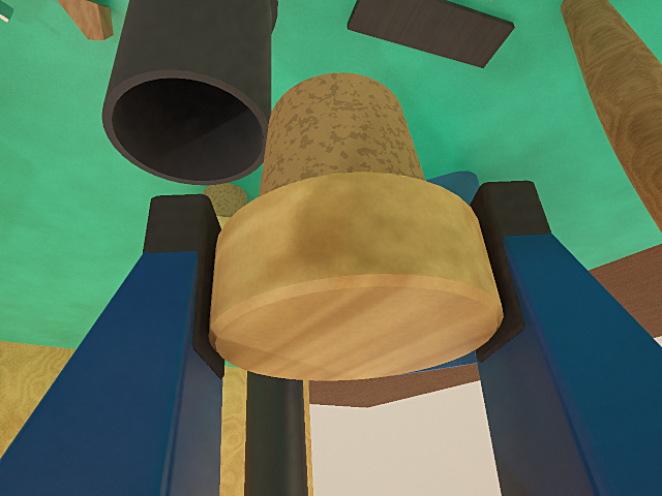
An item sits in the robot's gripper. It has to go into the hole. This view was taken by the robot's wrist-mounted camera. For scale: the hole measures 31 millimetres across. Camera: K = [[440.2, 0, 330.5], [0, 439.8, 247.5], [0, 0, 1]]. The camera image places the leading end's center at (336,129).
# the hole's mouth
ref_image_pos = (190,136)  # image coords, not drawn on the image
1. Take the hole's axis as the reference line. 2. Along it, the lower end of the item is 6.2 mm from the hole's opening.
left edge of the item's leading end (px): (268,125)
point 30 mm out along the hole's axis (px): (177,260)
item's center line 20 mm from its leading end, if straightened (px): (344,214)
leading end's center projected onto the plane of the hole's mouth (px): (334,107)
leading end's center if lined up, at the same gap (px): (188,159)
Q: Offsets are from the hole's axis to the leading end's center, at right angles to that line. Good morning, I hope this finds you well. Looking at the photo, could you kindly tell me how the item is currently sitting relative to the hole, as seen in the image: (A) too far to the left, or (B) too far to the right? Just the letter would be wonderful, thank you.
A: B
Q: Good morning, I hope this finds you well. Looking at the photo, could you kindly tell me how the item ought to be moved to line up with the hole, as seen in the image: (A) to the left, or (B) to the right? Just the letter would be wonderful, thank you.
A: A
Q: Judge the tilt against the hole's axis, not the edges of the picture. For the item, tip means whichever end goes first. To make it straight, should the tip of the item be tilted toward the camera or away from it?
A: The tip should be tilted 2° toward the camera.
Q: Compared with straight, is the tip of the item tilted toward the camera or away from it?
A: The tip is tilted 2° away from the camera.
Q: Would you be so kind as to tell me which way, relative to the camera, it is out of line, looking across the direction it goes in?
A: Toward the camera
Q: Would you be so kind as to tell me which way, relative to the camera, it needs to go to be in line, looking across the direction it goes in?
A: Away from the camera
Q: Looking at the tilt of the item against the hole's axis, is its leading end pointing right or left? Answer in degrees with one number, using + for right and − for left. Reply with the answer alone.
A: +1
